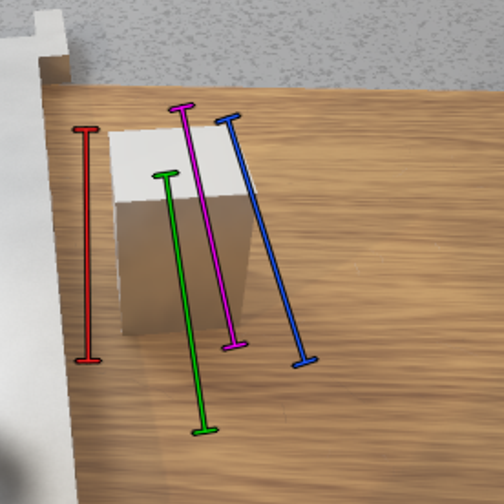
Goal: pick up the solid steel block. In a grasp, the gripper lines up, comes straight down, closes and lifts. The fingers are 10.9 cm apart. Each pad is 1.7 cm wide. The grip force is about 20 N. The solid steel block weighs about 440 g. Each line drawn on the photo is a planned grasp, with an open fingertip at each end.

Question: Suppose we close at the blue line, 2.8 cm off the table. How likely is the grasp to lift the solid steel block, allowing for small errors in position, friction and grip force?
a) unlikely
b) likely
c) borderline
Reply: b
